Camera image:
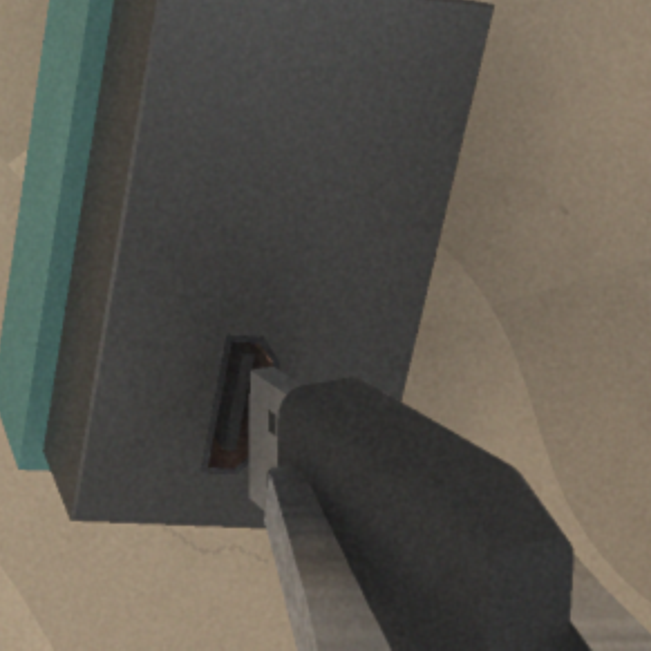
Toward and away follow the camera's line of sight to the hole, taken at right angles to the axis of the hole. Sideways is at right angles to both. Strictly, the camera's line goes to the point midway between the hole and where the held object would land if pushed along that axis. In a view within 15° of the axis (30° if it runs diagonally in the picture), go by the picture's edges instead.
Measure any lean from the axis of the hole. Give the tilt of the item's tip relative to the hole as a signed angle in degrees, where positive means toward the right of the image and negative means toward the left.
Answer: -10°

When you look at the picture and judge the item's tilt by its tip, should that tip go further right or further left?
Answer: The tip should go further right.

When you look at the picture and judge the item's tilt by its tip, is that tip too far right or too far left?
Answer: The tip is too far left.

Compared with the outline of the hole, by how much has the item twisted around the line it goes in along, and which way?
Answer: Anticlockwise, 9°.

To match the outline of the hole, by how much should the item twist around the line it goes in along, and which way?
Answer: Clockwise, 9°.

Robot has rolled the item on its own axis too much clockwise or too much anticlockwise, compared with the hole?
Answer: anticlockwise

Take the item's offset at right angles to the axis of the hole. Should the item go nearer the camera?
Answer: Yes

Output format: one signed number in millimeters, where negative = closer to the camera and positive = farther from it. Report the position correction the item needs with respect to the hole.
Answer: -2.2
